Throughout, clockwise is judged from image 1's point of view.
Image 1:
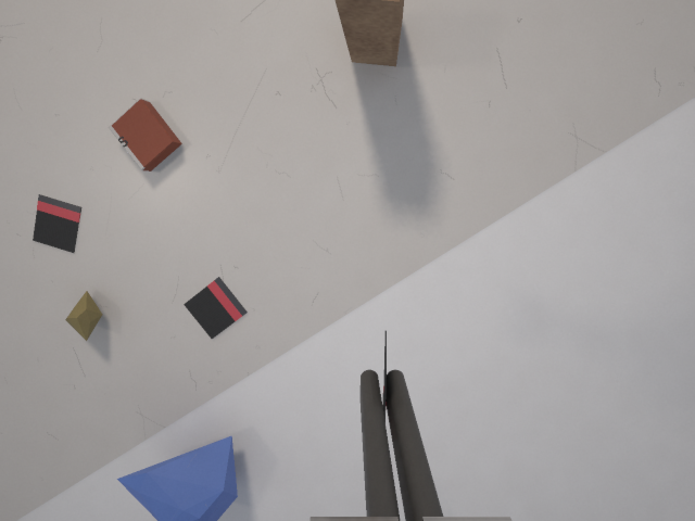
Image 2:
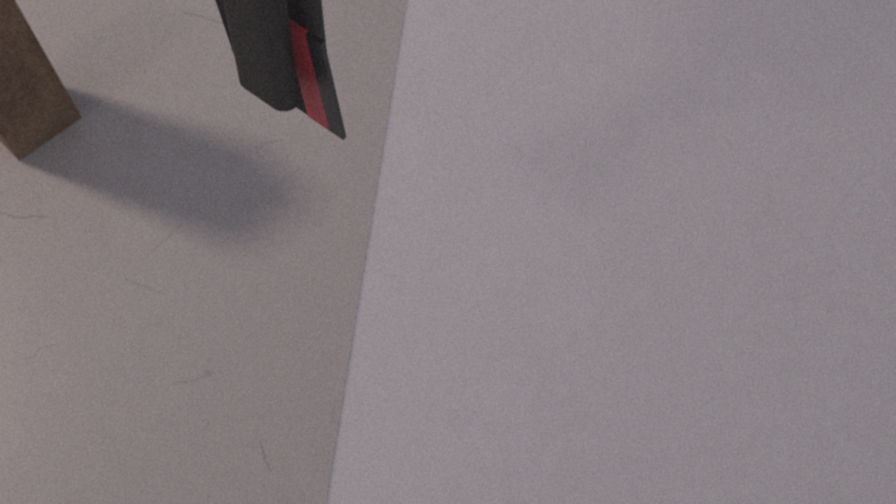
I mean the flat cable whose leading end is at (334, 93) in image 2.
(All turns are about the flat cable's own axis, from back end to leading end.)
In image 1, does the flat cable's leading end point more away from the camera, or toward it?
Away
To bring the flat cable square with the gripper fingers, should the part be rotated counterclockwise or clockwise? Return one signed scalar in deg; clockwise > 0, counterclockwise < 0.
-6
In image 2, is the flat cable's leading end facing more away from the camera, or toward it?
Toward
